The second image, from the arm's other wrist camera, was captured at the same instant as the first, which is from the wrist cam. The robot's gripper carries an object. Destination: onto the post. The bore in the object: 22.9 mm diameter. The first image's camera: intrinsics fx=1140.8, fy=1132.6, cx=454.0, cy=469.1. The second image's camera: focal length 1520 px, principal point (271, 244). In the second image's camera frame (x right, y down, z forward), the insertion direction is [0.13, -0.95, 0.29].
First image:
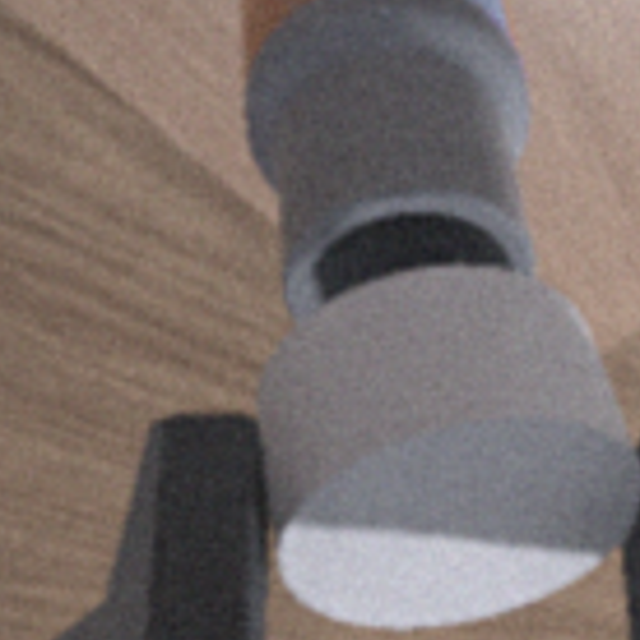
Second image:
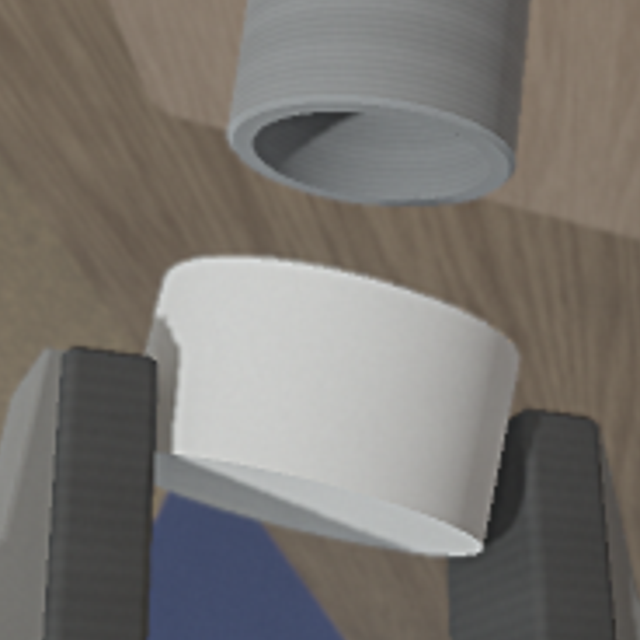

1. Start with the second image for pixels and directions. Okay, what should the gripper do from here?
Tilt the object's back end 6 degrees right, pivoting on its leading end. Shift the object 1 mm right and 2 mm closer to the camera. Then slide it straight on.
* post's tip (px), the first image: (410, 288)
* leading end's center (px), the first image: (426, 387)
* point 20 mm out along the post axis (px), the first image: (436, 486)
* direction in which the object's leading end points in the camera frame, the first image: [-0.22, -0.80, 0.56]
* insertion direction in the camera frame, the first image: [-0.12, -0.83, 0.55]
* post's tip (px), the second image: (369, 159)
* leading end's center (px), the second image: (341, 320)
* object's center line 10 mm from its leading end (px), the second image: (309, 454)
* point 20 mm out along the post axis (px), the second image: (337, 426)
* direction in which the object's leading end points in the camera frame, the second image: [0.24, -0.93, 0.29]
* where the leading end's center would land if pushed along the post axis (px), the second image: (360, 165)
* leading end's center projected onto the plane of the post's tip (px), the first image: (411, 274)
